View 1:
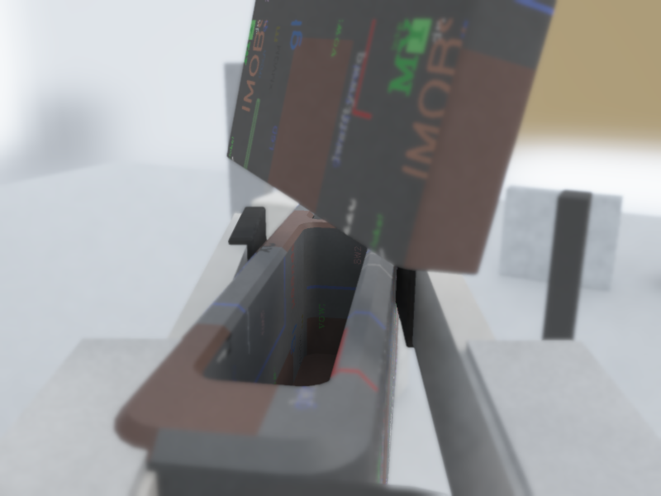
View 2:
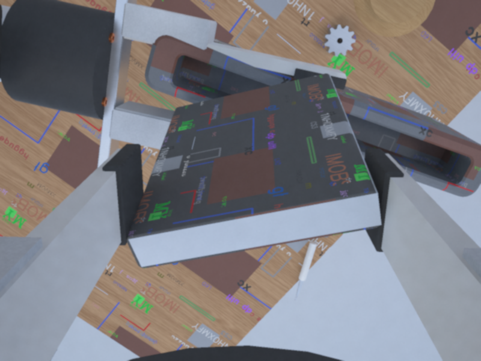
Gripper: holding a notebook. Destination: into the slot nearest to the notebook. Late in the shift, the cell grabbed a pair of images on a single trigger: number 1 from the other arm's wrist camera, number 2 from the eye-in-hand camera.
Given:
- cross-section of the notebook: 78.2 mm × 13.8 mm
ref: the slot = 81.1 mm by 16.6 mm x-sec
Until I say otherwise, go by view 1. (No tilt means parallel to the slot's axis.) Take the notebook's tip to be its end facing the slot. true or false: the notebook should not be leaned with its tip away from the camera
false
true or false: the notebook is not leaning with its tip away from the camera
true
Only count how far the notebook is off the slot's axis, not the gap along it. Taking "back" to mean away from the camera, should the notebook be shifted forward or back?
forward
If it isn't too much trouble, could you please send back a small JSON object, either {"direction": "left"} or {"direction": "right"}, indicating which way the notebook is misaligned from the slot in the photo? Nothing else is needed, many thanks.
{"direction": "right"}
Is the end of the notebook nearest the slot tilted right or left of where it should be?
left
